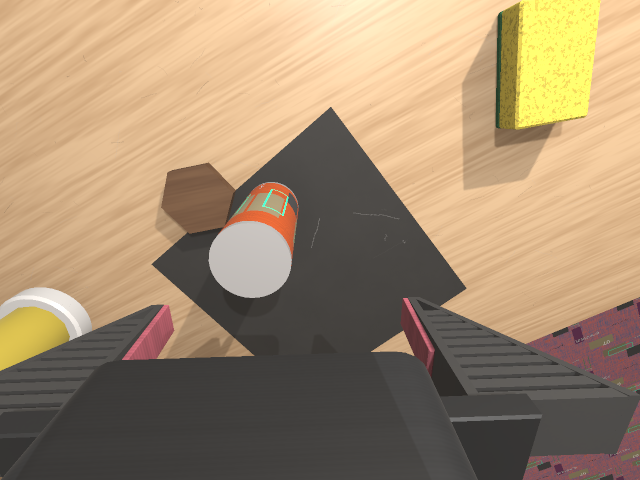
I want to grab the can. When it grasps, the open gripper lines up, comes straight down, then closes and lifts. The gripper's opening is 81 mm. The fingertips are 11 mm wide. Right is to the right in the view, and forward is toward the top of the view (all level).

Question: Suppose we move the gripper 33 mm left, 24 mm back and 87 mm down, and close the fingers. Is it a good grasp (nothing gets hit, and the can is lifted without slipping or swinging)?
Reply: No.

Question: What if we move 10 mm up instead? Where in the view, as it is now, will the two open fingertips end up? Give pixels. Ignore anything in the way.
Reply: (159, 335) and (409, 327)

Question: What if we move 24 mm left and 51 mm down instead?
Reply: (162, 259) and (326, 254)
